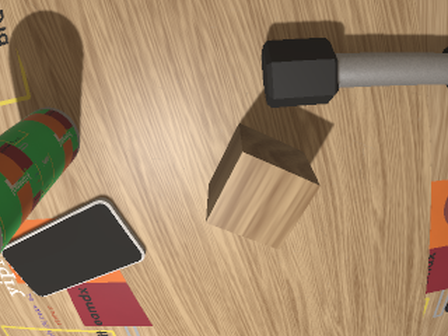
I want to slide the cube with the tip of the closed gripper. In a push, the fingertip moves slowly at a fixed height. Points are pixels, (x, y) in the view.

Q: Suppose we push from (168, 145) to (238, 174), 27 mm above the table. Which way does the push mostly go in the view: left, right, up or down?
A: right

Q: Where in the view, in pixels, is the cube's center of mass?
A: (258, 184)

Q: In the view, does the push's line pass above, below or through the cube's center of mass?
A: Through it

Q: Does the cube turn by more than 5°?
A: No.
